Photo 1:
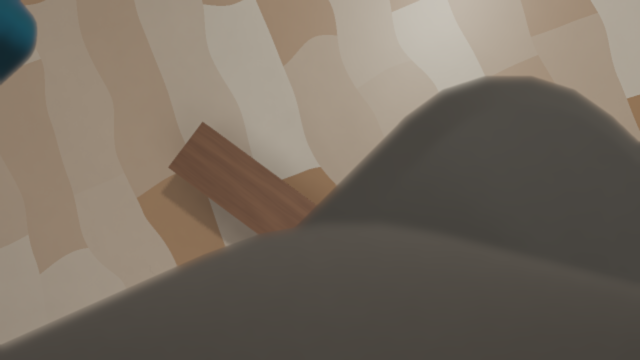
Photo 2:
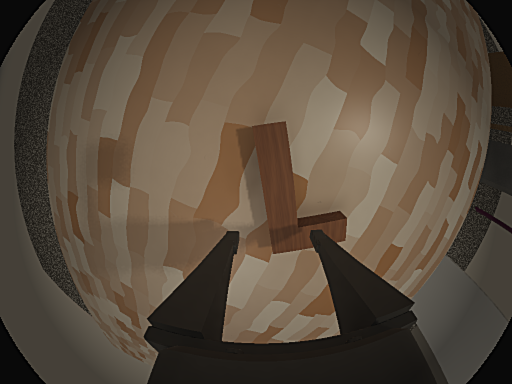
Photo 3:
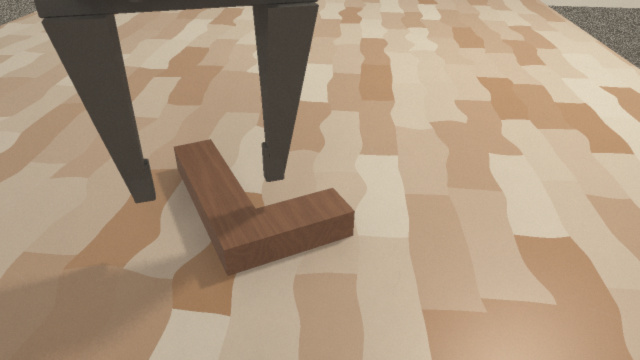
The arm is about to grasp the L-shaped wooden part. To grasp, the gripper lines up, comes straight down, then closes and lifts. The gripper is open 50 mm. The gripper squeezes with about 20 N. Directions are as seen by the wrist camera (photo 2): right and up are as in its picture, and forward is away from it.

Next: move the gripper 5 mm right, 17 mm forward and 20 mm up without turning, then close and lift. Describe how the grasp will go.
It's held firmly, and lifts cleanly.

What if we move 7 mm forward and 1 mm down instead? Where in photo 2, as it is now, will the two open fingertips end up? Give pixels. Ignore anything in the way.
(240, 234) and (307, 233)
